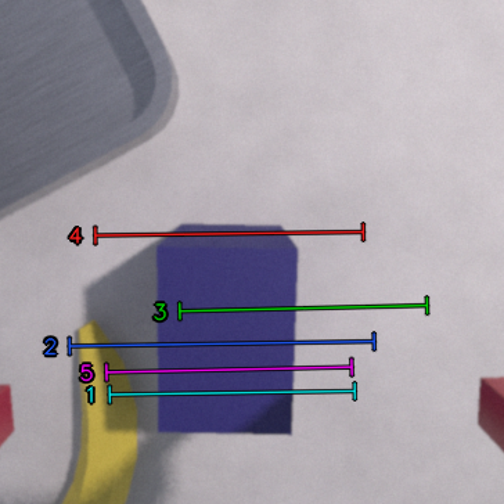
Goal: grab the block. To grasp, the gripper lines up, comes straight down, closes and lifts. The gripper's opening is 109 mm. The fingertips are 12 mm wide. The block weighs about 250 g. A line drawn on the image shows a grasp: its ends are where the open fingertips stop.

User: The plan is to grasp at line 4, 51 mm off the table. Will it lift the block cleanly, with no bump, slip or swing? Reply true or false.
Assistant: true
